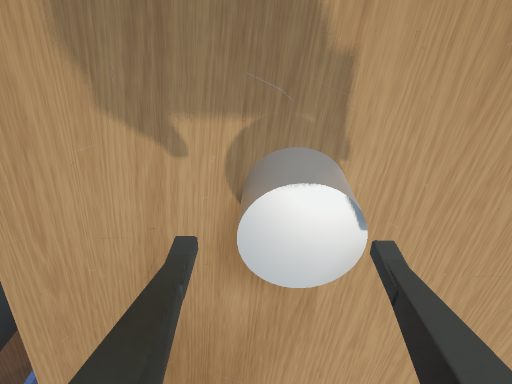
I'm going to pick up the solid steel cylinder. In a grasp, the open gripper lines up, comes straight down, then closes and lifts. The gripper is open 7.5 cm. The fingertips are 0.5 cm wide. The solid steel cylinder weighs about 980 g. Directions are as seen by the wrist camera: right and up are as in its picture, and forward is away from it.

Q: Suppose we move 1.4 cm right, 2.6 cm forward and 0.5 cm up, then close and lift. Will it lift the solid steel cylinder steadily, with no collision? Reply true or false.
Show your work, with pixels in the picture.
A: Open fingertips: (233, 225) and (379, 228)
Their height above the table: 2.8 cm
Way in: clear.
The fingers overlap it by 1.4 cm from their tips.
Width at the pads: 6.1 cm
Once gripped, the pads press on it head-on.
Weight: about 980 g
Center of mass: (297, 216), 0.2 cm horizontally from the middle of where it's gripped
The pads can hold that.
Answer: true
